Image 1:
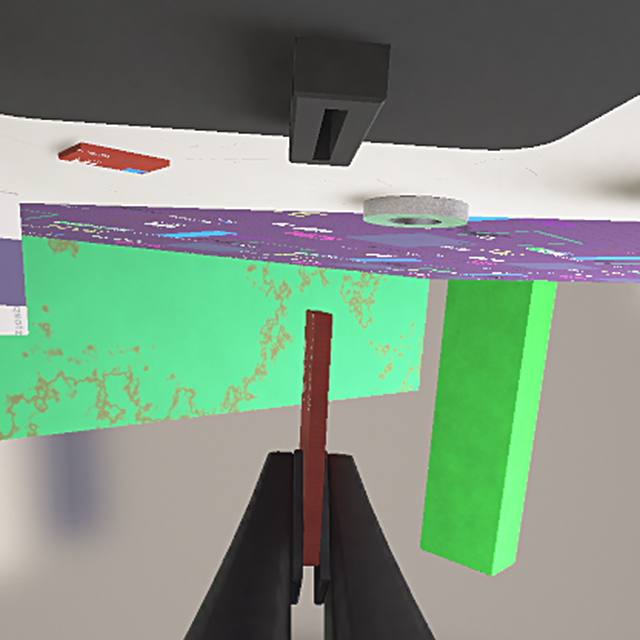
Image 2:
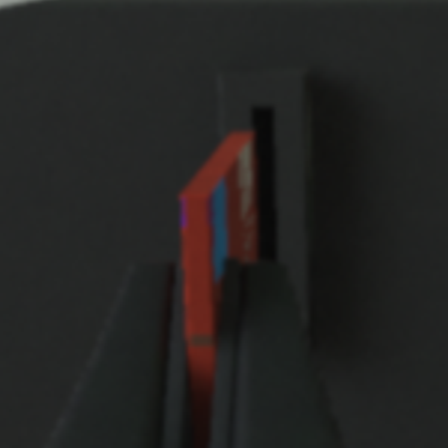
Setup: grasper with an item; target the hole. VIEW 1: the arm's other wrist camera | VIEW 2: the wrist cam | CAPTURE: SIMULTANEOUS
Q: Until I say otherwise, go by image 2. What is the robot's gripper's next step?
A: It's lined up and straight, so push it straight in.
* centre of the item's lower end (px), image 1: [317, 311]
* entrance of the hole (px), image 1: [327, 139]
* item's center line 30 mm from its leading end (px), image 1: [306, 519]
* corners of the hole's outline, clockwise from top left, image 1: [325, 108], [348, 110], [329, 161], [312, 159]
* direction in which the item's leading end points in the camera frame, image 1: [0.05, -0.97, -0.25]
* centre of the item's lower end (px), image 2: [246, 259]
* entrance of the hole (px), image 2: [265, 218]
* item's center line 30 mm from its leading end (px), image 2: [205, 347]
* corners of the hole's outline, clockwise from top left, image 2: [251, 105], [274, 105], [279, 326], [257, 326]
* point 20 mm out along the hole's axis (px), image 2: [247, 258]
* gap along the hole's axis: 21 mm
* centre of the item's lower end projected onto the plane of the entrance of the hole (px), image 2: [266, 217]
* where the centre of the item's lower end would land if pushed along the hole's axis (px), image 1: [326, 139]
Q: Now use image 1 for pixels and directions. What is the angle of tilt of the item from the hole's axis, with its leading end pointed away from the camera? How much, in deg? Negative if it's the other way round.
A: 0
